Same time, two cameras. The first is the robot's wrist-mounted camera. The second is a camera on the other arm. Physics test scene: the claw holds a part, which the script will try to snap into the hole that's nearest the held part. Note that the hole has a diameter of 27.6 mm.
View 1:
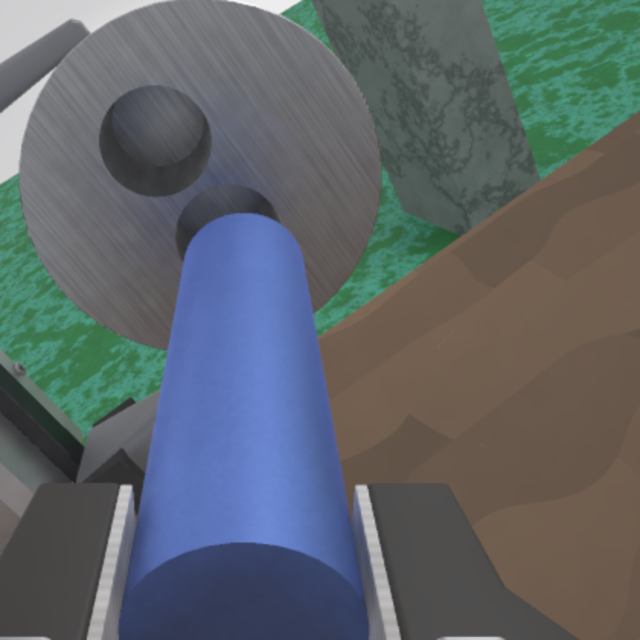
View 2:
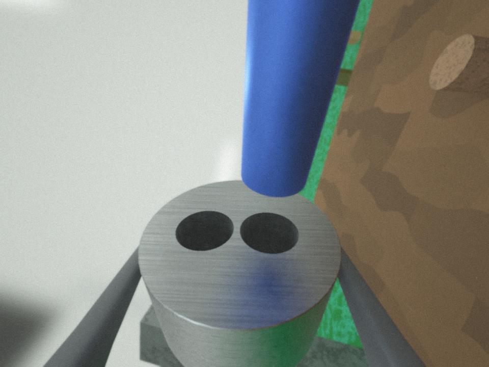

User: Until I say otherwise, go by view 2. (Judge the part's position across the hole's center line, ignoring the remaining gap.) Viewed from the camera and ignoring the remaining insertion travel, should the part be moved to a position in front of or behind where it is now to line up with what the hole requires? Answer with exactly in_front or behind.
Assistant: in_front
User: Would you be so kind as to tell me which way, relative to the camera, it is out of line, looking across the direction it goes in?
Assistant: Away from the camera
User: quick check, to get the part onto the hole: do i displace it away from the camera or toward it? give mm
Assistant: toward the camera, 1.3 mm
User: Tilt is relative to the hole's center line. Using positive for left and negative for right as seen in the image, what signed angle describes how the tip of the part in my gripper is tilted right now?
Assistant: 3°
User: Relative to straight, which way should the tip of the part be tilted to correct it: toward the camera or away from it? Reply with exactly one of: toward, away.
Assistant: toward
